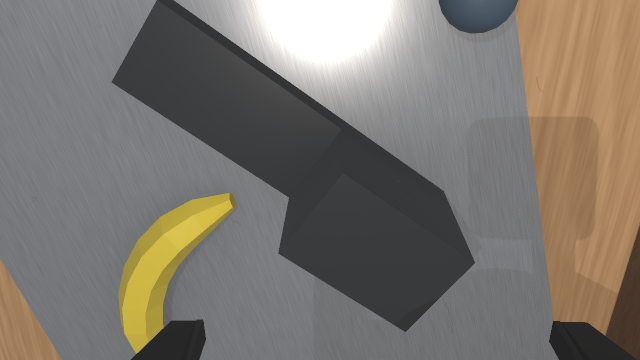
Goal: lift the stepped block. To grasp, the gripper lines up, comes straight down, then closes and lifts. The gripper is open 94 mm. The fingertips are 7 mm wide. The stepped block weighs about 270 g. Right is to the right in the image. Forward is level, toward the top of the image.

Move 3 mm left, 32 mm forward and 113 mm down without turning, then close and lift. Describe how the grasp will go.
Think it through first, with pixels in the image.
Open fingertips: [250, 104] and [460, 102]
Their height above the table: 29 mm
Way in: clear.
Between the pads: nothing. They close 12 mm short of it.
Answer: The fingers miss it, and close on air.
